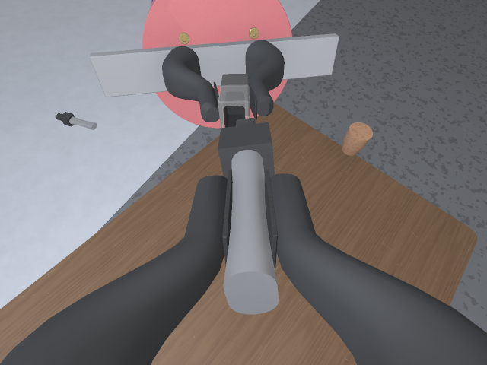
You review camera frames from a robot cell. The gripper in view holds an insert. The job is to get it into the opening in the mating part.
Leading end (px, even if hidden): [247, 130]
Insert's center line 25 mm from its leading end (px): [248, 171]
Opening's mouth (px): [234, 118]
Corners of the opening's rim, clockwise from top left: [223, 106], [244, 106], [244, 130], [225, 130]
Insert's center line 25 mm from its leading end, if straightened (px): [247, 182]
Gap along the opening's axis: 7.1 mm
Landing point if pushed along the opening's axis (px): [247, 119]
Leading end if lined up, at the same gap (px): [234, 129]
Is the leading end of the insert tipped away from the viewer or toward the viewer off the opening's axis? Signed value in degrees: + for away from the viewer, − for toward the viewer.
7.7
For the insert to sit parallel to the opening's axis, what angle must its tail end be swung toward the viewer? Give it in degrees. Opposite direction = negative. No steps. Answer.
-7.7
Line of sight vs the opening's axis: 29.9 degrees
